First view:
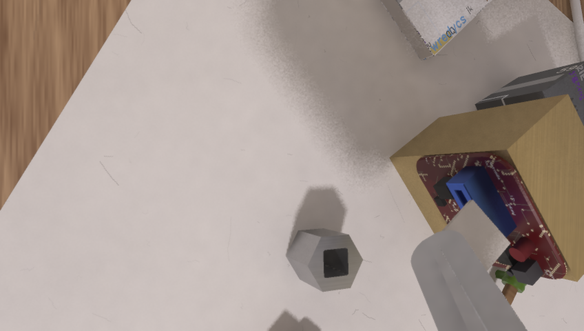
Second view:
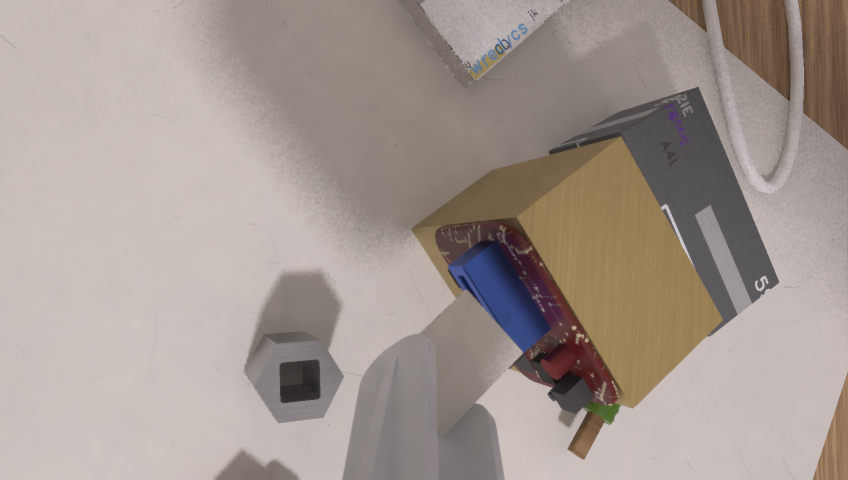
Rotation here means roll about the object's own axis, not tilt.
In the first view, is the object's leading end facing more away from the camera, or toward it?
Away
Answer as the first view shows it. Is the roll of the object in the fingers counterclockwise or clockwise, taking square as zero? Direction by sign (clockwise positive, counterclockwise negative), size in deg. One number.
-14
